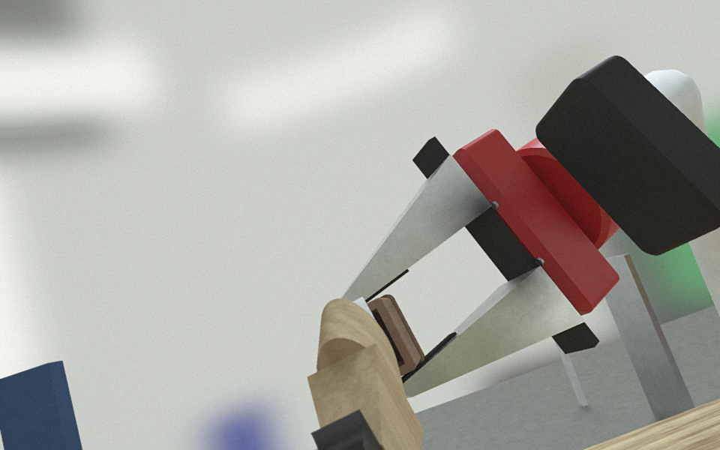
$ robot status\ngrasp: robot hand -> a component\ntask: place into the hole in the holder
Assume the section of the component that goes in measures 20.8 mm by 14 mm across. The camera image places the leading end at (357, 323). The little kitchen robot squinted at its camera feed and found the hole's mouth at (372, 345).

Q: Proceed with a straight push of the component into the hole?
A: Not yet. Swing the component's rear end 13° left and 20° up in the image, pivoting on its leading end. Twist it 2° counterclockwise, as seen from its rear end. Move the component 4.8 mm right and 8.1 mm down in the image. Then push it straight in.
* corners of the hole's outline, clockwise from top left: (340, 327), (376, 308), (405, 363), (368, 383)
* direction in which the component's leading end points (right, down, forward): [-0.05, -0.20, 0.98]
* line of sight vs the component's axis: 23°
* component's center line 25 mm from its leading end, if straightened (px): (342, 327)
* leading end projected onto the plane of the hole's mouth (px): (359, 323)
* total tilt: 24°
